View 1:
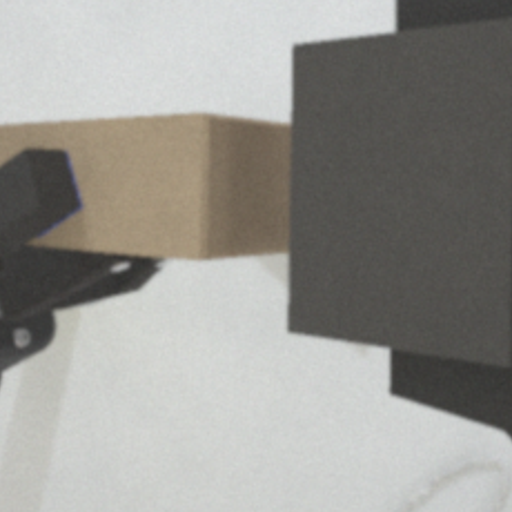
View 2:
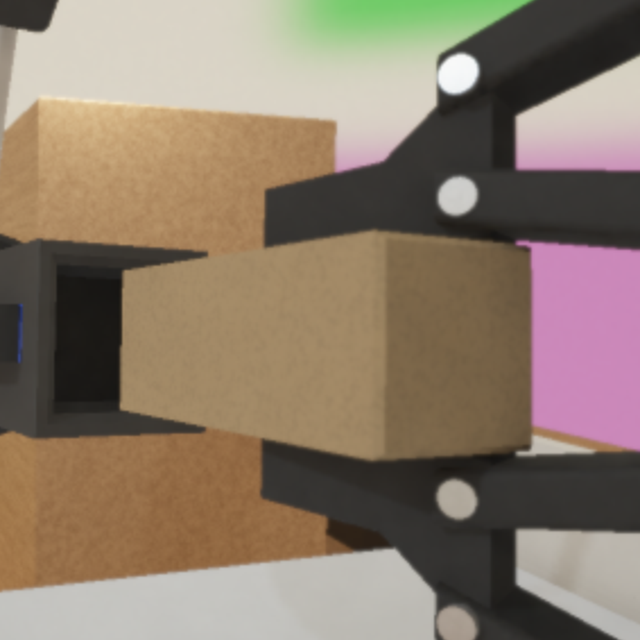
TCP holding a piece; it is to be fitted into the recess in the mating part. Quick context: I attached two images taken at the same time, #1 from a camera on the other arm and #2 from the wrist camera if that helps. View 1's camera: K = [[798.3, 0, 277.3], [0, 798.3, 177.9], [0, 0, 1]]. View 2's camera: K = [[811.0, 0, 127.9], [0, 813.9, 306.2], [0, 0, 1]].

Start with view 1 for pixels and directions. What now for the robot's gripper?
It's lined up and straight, so slide it straight in.
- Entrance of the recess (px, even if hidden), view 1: (363, 189)
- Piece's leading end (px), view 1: (252, 187)
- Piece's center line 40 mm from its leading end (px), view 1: (106, 184)
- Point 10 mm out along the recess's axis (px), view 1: (313, 188)
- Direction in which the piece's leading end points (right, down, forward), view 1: [0.79, 0.01, -0.61]
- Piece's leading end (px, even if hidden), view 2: (179, 341)
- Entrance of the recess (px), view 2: (126, 340)
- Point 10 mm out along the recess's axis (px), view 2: (147, 340)
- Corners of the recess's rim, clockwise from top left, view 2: (60, 263), (190, 271), (188, 411), (56, 414)
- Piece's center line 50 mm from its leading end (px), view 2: (360, 344)
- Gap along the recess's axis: 23.6 mm
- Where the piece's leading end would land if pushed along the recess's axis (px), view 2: (126, 340)
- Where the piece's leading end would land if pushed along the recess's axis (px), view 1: (363, 189)
